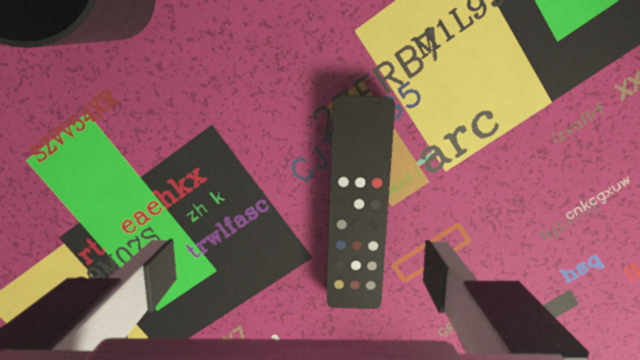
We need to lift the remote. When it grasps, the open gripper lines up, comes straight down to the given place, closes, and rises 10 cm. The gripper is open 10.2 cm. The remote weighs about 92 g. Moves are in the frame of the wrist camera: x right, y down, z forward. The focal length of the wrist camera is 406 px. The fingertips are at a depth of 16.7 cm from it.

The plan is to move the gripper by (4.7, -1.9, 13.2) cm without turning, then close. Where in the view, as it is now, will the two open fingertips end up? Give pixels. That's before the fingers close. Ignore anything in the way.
(302, 198) and (441, 199)

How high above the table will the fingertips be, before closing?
1.0 cm

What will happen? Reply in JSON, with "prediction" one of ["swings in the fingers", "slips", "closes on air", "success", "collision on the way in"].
{"prediction": "success"}

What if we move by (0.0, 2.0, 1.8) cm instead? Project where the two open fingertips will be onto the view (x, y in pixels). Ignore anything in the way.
(189, 293) and (413, 295)

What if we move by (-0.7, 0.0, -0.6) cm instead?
(152, 261) and (408, 263)

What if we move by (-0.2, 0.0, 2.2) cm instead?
(188, 248) and (407, 250)

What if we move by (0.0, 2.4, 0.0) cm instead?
(175, 317) and (423, 318)

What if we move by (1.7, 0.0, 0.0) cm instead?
(216, 259) and (464, 260)

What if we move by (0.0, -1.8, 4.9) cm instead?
(208, 208) and (399, 209)

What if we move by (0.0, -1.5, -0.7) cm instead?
(168, 223) and (427, 224)

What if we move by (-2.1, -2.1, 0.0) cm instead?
(123, 209) and (371, 210)
